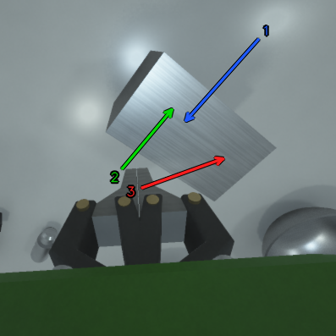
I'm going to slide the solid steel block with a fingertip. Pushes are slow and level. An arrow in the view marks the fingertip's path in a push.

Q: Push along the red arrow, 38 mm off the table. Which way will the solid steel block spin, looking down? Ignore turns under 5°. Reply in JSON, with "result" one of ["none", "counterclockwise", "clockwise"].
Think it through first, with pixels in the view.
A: The push goes from (142, 187) to (222, 158).
In the view, it goes mostly right.
The center of mass is at (180, 121).
The push's line passes below the center of mass.
Pushing right, below the center of mass, turns it counterclockwise.
Answer: {"result": "counterclockwise"}
